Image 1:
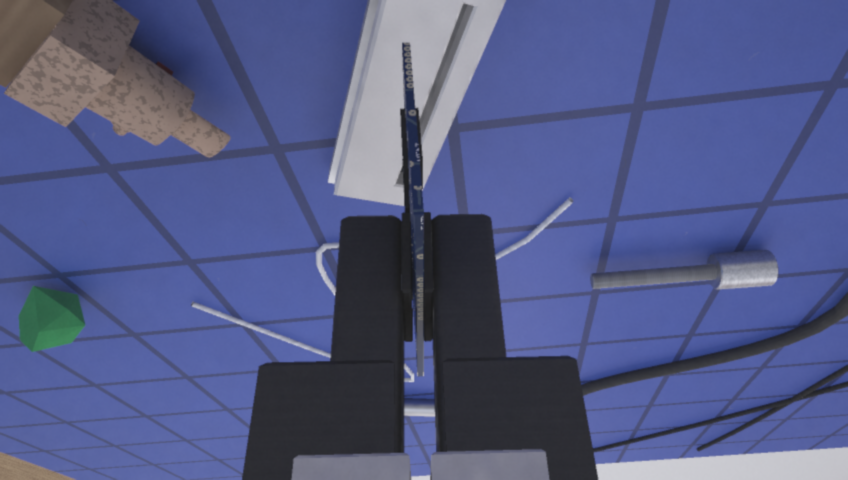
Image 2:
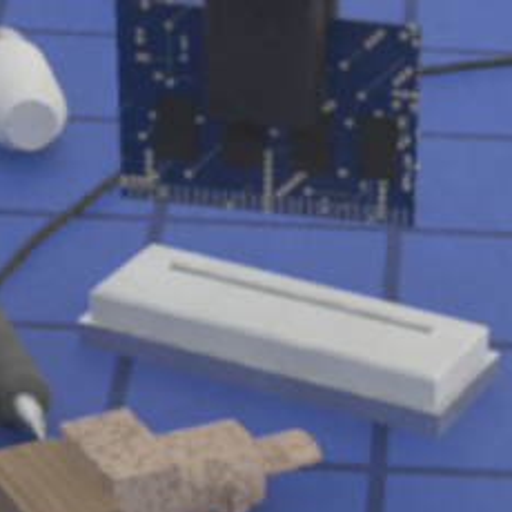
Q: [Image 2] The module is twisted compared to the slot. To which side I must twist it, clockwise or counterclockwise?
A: Clockwise
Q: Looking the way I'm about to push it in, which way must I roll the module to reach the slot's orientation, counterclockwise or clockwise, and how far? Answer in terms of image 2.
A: Clockwise, 16°.
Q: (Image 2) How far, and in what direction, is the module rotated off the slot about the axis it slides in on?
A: 16 degrees counterclockwise
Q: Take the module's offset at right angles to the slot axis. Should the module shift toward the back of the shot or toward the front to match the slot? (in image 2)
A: Toward the back
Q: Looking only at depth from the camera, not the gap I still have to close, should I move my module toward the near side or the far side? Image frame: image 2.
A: Toward the far side.
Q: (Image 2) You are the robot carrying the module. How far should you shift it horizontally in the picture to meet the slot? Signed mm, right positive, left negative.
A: +6 mm
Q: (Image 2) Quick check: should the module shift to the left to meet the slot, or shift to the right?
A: It should shift to the right.
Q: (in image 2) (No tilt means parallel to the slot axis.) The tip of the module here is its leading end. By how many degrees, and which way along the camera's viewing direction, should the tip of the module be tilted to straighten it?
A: 2° away from the camera
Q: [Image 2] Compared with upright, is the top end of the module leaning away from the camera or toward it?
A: away
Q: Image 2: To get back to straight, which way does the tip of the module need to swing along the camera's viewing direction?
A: Away from the camera
